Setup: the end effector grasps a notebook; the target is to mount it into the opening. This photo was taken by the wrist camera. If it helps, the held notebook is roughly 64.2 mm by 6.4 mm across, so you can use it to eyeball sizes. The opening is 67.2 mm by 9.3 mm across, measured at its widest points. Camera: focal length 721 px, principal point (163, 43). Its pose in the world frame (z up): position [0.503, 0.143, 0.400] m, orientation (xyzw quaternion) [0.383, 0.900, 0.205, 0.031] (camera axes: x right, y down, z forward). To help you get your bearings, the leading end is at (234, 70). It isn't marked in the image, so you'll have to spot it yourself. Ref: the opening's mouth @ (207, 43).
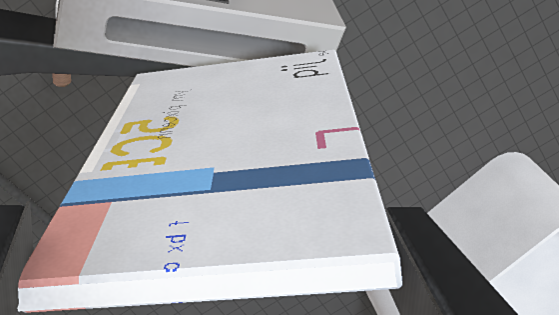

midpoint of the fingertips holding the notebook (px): (204, 229)
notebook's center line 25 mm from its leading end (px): (230, 96)
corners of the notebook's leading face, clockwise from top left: (137, 76), (334, 51), (336, 65), (140, 88)
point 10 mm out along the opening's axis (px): (210, 60)
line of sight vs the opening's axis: 34°
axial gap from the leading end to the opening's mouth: 10.3 mm
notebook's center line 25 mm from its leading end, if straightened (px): (247, 120)
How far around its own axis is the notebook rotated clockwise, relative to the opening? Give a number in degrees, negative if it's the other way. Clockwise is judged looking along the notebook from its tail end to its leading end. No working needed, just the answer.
-23
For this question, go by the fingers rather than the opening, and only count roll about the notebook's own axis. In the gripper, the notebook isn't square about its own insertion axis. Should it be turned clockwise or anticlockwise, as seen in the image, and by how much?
clockwise, 10°
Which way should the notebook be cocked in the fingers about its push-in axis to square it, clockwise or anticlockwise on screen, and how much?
clockwise, 10°
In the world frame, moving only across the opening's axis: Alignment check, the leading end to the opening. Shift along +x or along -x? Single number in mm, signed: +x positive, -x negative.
2.8
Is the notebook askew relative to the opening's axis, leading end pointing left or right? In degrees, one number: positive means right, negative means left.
7
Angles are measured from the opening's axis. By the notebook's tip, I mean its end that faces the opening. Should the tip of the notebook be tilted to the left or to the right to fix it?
The tip should be tilted to the left.
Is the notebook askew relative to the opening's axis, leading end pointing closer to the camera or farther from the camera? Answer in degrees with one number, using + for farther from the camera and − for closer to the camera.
20
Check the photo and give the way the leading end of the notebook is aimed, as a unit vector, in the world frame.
[-0.08, 0.27, -0.96]
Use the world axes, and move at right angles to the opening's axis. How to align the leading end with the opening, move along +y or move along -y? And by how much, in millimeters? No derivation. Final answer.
8.4 mm -y
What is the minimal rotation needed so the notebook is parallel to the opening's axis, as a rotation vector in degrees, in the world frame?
[-21, 4, 3]
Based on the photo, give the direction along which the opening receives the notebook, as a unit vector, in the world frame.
[-0.15, -0.10, -0.98]
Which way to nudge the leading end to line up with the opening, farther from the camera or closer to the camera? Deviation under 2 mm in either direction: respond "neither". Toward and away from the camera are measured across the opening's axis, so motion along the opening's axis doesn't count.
closer
